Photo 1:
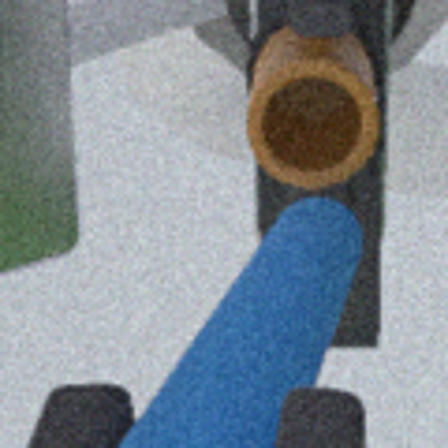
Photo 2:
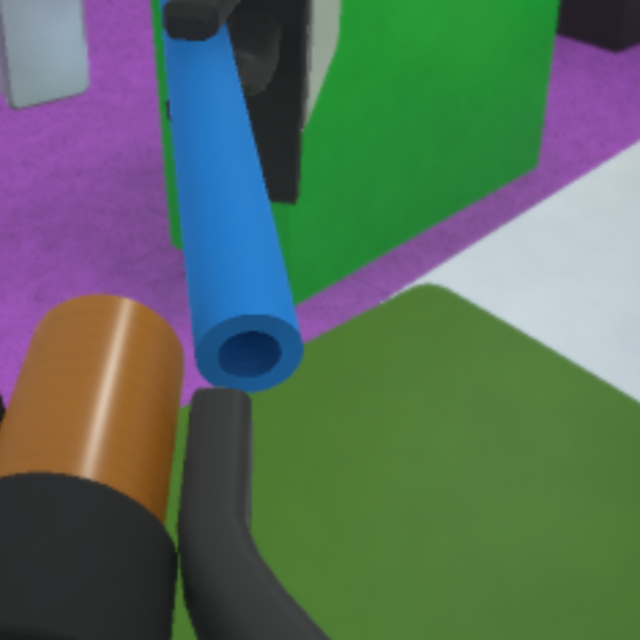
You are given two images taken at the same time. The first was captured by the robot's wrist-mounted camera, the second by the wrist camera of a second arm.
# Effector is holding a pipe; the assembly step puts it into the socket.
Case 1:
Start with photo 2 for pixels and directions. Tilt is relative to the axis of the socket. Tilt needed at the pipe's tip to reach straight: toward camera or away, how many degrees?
Toward, 5°
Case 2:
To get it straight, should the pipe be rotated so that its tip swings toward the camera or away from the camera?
Toward the camera
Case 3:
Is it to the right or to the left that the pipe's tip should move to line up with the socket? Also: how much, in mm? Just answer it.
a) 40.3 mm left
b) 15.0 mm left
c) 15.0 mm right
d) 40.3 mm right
b
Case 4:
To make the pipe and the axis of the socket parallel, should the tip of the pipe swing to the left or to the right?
left
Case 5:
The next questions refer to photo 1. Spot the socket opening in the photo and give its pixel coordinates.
(312, 125)
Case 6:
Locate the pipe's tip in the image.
(317, 241)
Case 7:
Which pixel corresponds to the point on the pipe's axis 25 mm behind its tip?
(291, 292)
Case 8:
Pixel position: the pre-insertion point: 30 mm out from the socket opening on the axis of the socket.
(312, 204)
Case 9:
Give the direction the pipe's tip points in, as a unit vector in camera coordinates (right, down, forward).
[0.02, -0.35, 0.94]
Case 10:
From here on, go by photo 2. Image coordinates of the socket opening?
(107, 357)
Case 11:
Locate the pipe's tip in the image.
(249, 355)
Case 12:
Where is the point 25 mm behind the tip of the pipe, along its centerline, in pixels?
(226, 220)
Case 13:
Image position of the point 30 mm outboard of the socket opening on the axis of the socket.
(141, 221)
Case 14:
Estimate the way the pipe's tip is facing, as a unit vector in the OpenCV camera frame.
[0.14, 0.73, -0.66]
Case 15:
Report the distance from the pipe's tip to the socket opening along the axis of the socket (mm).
1.2
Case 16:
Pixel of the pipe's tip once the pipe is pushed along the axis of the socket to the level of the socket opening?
(249, 361)
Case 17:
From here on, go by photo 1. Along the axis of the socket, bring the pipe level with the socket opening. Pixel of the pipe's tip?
(317, 238)
